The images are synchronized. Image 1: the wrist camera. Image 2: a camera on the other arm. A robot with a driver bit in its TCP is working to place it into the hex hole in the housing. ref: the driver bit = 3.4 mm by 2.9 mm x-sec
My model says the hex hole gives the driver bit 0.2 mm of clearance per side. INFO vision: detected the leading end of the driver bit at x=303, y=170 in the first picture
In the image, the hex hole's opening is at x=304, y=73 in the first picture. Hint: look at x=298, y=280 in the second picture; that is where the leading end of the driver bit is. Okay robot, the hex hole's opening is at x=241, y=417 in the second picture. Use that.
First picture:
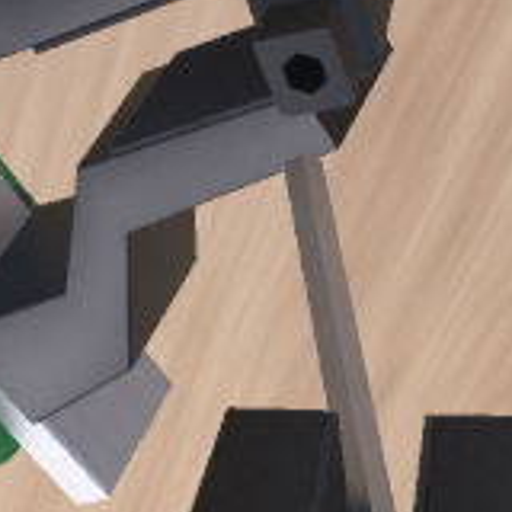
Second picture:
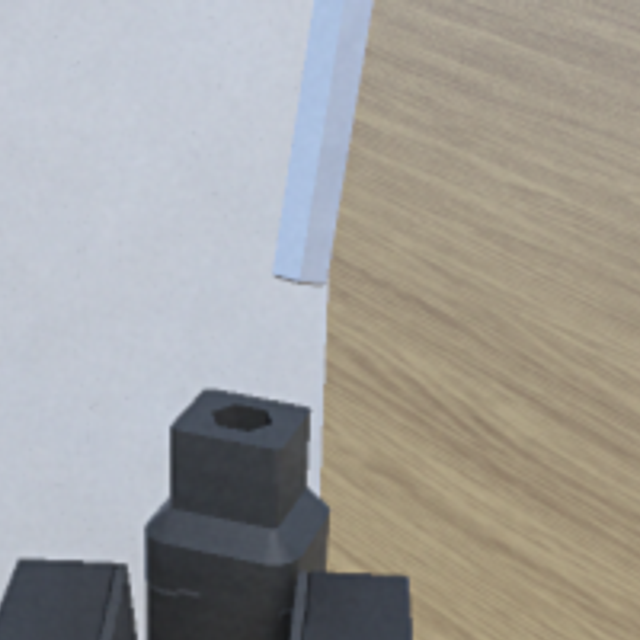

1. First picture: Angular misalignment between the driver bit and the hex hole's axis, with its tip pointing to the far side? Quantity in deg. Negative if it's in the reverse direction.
5
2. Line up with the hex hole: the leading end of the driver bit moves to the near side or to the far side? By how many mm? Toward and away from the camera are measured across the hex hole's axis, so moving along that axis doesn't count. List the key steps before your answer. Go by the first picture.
The first picture: tip at x=303, y=170, hex hole at x=304, y=73
The second picture: tip at x=298, y=280, hex hole at x=241, y=417
Let g be the gap along the axis, d the offset away from the first picture's camera, and s the offset to the right in the first picture
s ≈ 1.6 mm
In the first picture it looks 6.8 mm out along the axis: 0.53 g + 0.84 d - 0.01 s = 6.8
In the second picture it looks 7.5 mm out along the axis: 0.91 g - 0.32 d + 0.27 s = 7.5
Solving: g = 8.7 mm, d = 2.6 mm
=> 2.6 mm to the near side
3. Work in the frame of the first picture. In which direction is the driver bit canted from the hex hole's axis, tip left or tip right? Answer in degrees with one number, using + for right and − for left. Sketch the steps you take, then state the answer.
Tip at x=303, y=170
30 mm back along its center line: x=354, y=430
If it were straight, that would be at x=241, y=439
The difference has a component of 106.5 px right
At about 15.81 px/mm, that's 106.5 / 15.81 = 6.7 mm
Its tail end leans asin(6.7 / 30) = 13° that way, so its tip points left
=> -13
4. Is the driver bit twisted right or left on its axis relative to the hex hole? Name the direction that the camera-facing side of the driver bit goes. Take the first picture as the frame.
right
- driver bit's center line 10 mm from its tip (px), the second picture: x=329, y=86
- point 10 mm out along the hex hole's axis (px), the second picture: x=246, y=247
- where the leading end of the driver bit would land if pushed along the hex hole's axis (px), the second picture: x=291, y=427
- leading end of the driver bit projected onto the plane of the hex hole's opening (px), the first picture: x=318, y=107
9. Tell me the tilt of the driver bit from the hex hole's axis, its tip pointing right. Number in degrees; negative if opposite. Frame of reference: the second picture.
-7
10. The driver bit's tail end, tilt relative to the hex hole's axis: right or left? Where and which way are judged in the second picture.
right
